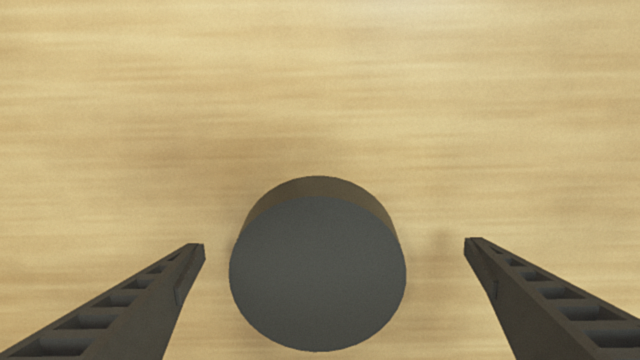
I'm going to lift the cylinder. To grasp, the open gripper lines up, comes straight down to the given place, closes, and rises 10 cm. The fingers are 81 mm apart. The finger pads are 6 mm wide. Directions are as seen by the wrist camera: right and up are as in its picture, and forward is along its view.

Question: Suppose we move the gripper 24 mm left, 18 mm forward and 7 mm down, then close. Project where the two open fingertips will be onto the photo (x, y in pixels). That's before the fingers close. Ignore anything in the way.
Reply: (151, 263) and (379, 258)

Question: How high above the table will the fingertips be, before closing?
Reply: 9 mm

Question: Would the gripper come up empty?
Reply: Yes

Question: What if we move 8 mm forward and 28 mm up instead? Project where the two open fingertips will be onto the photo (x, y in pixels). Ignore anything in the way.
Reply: (210, 164) and (454, 158)

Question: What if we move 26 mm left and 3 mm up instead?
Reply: (123, 242) and (380, 237)

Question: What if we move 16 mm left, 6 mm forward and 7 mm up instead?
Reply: (160, 228) and (408, 222)

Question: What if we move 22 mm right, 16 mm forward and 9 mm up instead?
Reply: (280, 219) and (512, 213)

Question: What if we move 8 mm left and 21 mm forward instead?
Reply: (197, 242) and (421, 237)

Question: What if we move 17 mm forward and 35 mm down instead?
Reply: (217, 342) and (448, 338)

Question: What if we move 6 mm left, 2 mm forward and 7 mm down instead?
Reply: (189, 273) and (443, 268)

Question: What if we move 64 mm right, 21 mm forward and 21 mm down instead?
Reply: (397, 300) and (624, 295)
